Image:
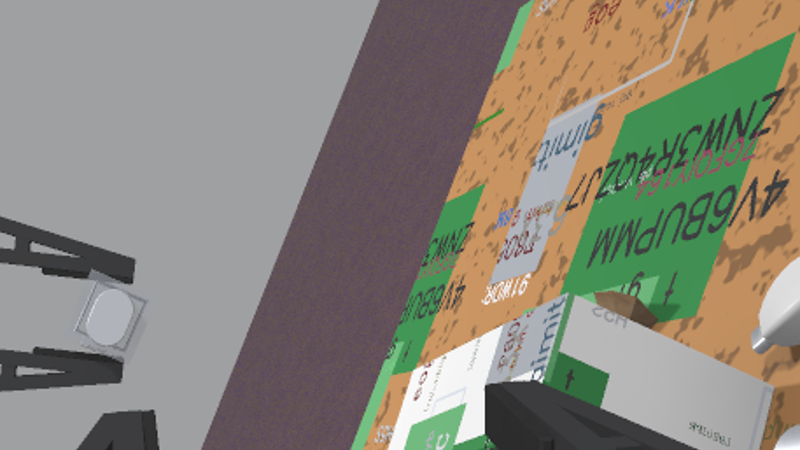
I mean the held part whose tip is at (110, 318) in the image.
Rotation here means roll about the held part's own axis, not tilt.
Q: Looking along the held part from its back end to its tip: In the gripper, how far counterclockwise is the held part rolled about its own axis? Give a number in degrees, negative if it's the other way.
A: 16.9
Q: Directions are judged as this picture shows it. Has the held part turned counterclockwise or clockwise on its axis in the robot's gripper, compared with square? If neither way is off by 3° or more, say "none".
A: clockwise
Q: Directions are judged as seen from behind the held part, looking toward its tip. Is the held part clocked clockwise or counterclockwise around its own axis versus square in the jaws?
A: counterclockwise
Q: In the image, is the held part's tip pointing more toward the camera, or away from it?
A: toward
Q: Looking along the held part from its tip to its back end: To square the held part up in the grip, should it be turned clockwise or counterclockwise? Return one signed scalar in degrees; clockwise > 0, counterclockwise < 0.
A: -16.9
